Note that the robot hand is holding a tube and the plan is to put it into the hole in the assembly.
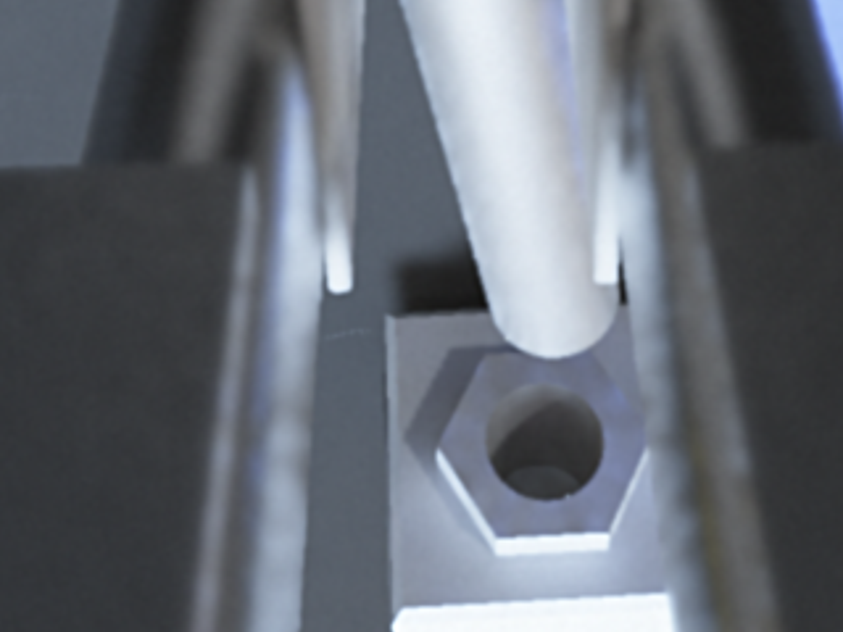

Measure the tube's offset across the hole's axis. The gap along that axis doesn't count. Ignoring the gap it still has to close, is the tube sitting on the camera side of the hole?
No
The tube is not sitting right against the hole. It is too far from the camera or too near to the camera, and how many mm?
Too far from the camera, by 2.1 mm.
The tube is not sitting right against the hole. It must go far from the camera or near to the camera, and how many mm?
Near to the camera, by 2.1 mm.
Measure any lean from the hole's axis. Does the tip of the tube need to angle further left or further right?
Further left
